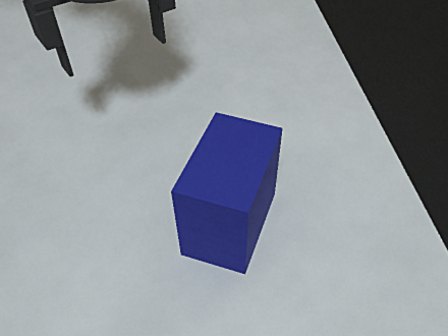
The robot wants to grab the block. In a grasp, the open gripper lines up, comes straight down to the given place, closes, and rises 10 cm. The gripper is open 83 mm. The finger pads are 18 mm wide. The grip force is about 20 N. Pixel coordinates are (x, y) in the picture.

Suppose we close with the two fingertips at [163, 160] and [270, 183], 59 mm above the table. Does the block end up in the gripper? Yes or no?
Yes
